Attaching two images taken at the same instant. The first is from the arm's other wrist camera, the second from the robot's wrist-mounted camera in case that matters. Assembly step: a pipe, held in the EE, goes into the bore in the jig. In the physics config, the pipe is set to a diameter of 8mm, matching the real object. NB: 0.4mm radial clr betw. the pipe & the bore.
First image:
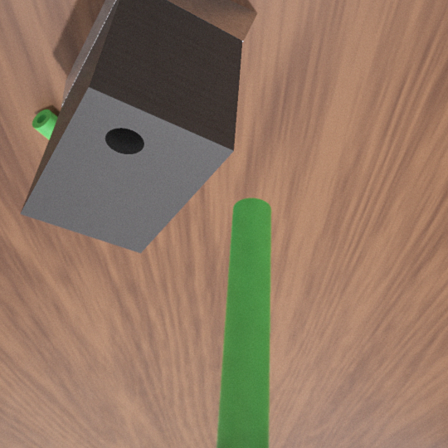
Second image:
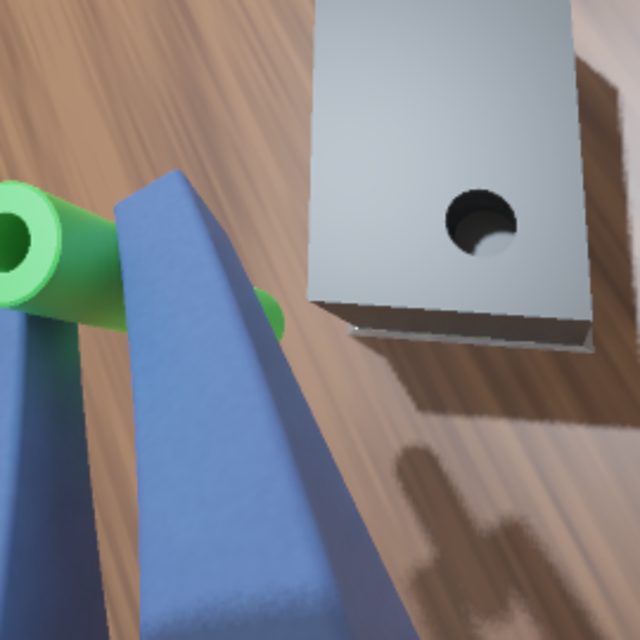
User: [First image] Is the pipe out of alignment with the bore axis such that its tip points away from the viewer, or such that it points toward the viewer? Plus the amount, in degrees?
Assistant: Away, 1 degree
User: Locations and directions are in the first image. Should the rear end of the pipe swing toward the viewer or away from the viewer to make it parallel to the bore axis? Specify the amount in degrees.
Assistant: Away, 1 degree
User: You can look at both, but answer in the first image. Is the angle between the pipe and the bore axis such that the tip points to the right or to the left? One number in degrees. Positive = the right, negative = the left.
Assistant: 0
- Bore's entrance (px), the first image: [124, 141]
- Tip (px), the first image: [252, 209]
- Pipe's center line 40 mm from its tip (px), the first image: [244, 414]
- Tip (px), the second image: [251, 322]
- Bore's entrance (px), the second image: [480, 222]
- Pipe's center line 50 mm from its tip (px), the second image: [96, 272]
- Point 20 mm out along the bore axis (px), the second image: [470, 192]
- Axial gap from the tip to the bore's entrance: 18.6 mm
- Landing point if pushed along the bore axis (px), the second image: [285, 335]
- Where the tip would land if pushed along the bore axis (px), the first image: [255, 144]
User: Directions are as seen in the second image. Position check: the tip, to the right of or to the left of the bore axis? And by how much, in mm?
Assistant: Left, 26.8 mm
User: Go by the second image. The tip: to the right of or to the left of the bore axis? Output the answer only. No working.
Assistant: Left
